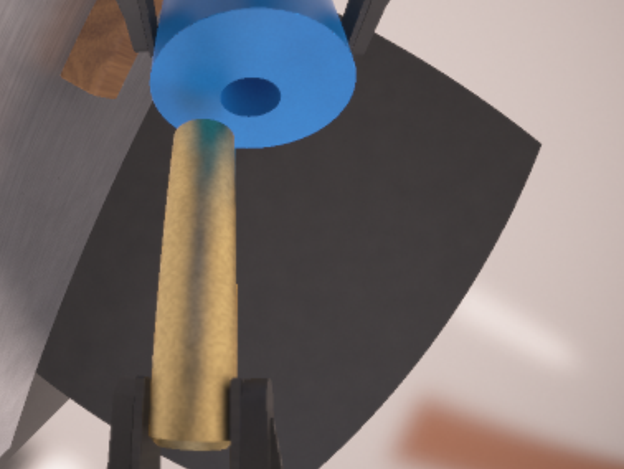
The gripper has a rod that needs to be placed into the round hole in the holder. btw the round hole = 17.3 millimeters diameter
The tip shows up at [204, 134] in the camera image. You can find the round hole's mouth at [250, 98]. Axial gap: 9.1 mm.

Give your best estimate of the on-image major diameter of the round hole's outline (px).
61
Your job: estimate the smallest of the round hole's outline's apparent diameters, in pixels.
39
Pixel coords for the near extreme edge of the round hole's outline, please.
[251, 77]
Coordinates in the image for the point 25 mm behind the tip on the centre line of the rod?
[200, 212]
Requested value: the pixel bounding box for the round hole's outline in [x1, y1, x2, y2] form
[220, 77, 281, 116]
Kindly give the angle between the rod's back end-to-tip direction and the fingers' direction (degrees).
1
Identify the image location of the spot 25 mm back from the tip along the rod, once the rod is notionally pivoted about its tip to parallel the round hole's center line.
[202, 218]
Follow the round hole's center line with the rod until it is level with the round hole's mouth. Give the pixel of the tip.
[205, 109]
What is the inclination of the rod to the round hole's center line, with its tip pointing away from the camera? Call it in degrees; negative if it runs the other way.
7
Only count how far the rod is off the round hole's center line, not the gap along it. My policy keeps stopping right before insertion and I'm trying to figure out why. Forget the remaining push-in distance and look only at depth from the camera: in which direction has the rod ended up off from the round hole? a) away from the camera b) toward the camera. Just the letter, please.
a
